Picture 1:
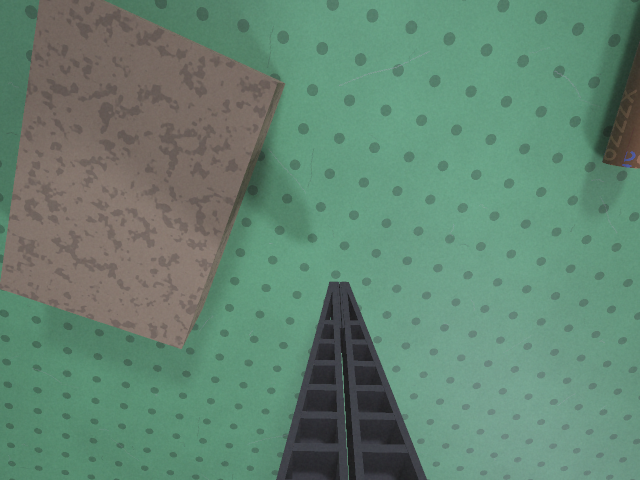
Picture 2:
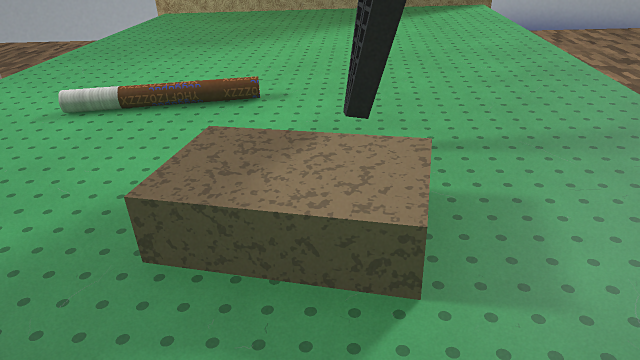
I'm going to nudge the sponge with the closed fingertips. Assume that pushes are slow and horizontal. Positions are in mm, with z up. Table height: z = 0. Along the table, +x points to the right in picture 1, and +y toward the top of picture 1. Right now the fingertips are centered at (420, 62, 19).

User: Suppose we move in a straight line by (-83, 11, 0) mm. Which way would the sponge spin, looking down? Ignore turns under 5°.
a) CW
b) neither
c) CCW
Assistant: a

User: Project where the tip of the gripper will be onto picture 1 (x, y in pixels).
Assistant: (117, 270)

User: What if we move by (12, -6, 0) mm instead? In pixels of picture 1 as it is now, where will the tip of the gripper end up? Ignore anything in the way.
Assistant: (368, 306)
